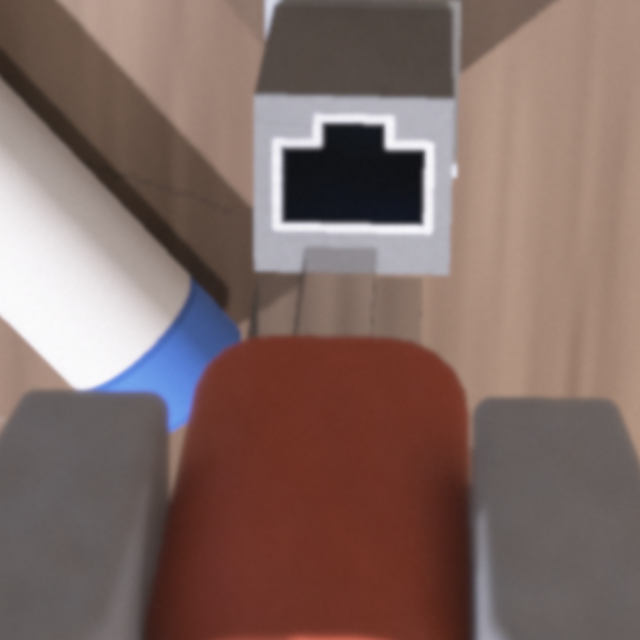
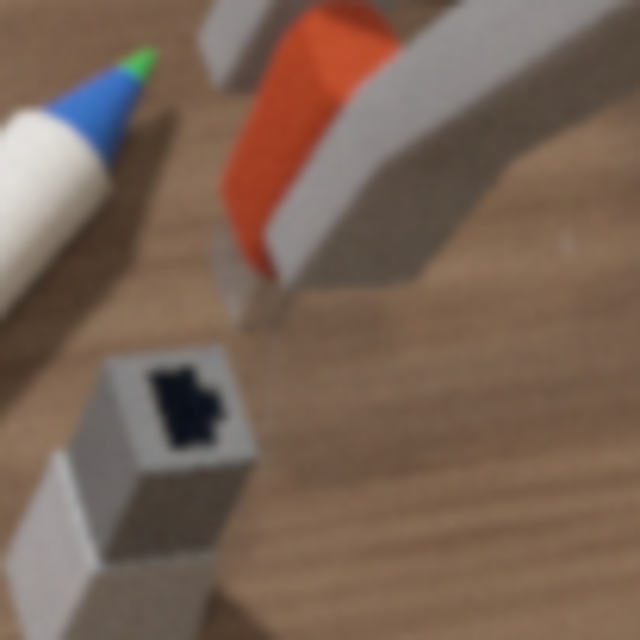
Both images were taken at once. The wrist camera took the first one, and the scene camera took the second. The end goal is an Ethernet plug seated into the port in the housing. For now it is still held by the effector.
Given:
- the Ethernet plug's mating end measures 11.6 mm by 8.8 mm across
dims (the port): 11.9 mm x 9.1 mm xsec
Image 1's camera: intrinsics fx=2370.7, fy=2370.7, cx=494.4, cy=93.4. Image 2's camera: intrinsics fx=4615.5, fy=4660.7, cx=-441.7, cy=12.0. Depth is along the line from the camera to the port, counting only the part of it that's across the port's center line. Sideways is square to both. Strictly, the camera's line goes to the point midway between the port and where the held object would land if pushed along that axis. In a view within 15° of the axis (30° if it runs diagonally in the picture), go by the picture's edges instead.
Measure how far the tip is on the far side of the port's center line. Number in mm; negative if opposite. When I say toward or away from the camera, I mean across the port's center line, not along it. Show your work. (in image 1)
Image 1: tip at [340, 316], port at [353, 186]
Image 2: tip at [245, 290], port at [182, 408]
Let g be the gap along the axis, d the offset away from image 1's camera, and s the offset to the right in image 1
s ≈ 0.0 mm
In image 1 it looks 9.3 mm out along the axis: 0.38 g + 0.93 d = 9.3
In image 2 it looks 15.9 mm out along the axis: 0.57 g - 0.45 d - 0.69 s = 15.9
Solving: g = 27.1 mm, d = -1.1 mm
Final answer: -1.1
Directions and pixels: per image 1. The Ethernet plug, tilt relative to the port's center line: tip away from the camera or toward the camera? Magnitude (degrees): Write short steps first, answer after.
If it were straight, the Ethernet plug would be seen about 25° from end-on
It's seen about 25° from end-on
Its rear end leans 25 - 25 = 0°
Final answer: 0 degrees
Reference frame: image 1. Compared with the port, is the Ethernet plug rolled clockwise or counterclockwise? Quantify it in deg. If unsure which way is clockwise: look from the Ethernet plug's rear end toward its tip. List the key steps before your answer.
Across its tip, its midline runs from [258, 315] to [421, 318]
Matched to the port, that would run from [258, 315] to [421, 318]
So it's rolled about 0°
Final answer: 0 degrees
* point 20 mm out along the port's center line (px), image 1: [343, 288]
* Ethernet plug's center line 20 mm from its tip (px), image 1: [327, 452]
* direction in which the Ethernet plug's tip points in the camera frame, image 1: [-0.02, -0.34, 0.94]
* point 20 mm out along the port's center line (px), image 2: [222, 322]
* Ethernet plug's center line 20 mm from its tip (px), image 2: [289, 197]
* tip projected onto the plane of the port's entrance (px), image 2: [190, 407]
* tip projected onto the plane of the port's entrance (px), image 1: [353, 174]
